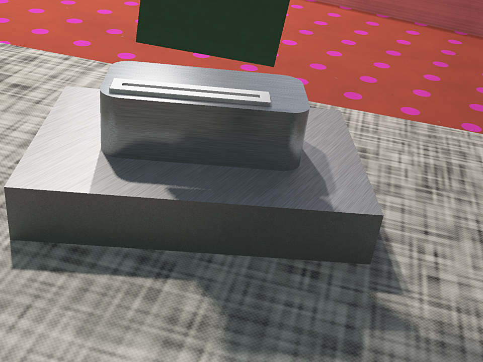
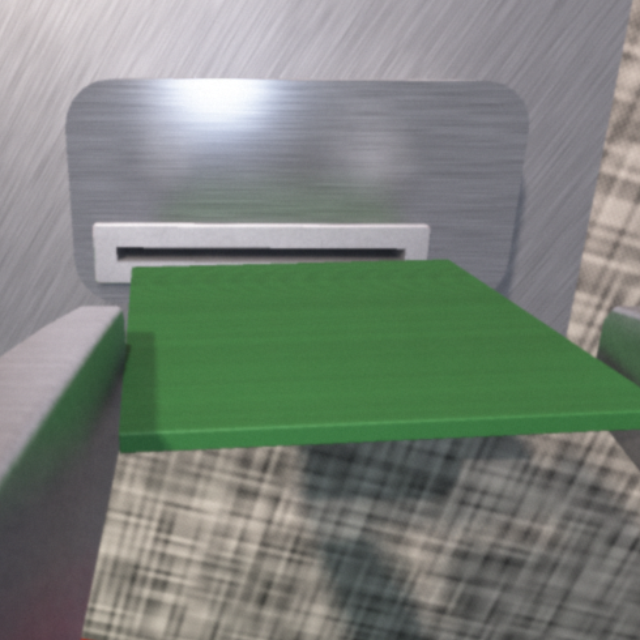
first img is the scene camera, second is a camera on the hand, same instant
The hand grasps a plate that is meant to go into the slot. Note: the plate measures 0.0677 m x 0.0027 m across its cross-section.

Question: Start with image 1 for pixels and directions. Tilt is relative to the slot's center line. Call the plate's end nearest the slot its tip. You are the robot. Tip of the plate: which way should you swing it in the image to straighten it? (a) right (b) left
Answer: a

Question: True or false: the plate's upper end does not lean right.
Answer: false

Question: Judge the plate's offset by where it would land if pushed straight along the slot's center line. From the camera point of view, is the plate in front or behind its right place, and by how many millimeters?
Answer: Behind, 1.6 mm

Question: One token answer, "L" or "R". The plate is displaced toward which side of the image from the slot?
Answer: R

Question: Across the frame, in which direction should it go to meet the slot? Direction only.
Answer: left

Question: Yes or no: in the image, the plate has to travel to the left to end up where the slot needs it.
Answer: Yes
